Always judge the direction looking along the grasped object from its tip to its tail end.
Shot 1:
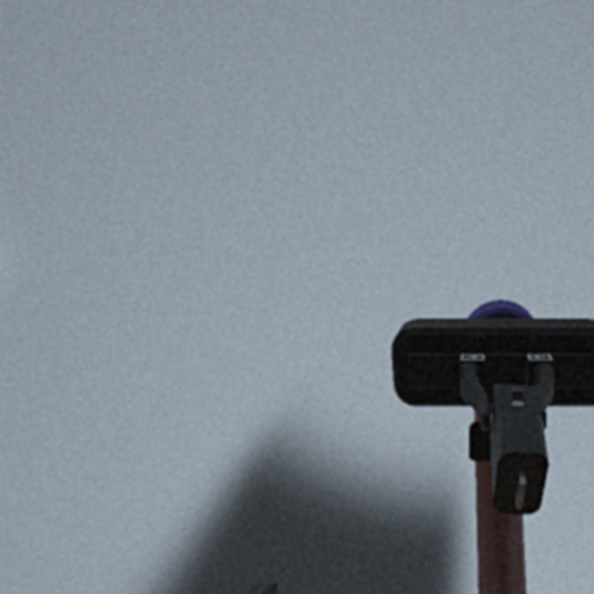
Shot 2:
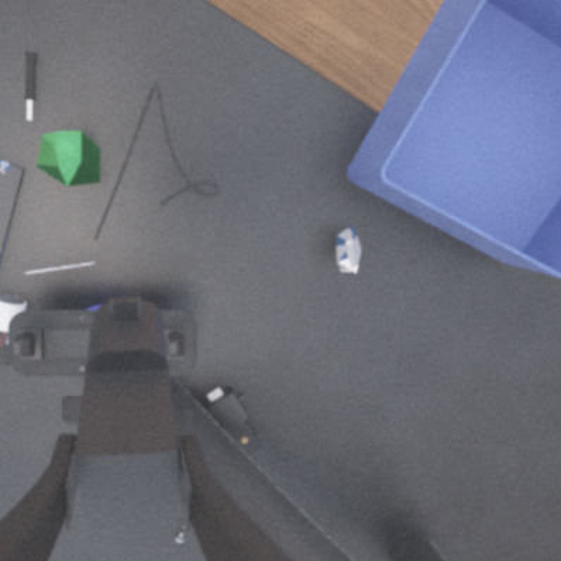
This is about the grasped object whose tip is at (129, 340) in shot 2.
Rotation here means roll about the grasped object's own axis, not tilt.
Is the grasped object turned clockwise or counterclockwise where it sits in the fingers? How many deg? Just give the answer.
Clockwise, 4°
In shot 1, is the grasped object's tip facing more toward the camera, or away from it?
Toward
